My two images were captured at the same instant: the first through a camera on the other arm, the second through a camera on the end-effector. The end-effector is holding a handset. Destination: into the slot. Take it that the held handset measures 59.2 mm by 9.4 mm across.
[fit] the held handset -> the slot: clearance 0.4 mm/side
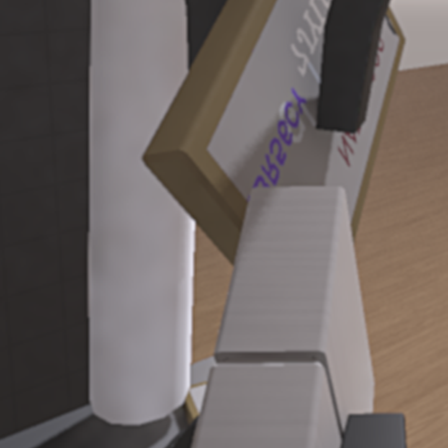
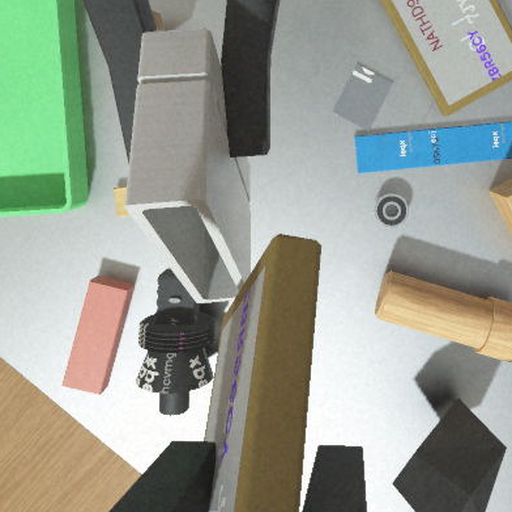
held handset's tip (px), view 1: (244, 259)
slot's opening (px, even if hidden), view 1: (321, 300)
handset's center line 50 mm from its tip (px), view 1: (312, 77)
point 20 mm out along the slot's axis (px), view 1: (332, 212)
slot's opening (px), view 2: (200, 261)
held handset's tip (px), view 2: (265, 282)
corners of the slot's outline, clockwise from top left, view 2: (139, 209), (194, 205), (241, 296), (204, 300)
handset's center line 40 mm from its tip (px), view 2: (239, 486)
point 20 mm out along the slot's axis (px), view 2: (197, 350)
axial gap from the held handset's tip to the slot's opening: 7.4 mm
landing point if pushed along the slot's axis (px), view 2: (264, 251)
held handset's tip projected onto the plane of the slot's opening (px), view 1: (236, 293)
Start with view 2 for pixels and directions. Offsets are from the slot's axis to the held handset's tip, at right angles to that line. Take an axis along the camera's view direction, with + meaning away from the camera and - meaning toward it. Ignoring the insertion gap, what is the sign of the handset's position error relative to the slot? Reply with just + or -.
-
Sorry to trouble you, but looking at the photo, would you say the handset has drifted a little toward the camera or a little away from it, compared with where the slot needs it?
toward
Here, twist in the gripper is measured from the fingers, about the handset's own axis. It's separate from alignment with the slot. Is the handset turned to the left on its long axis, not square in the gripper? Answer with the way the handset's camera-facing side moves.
no
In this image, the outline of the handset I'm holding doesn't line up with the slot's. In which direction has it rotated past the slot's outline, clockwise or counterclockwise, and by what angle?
Clockwise, 19°.
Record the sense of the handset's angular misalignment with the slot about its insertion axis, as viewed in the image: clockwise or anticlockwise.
clockwise
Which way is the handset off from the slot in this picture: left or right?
right
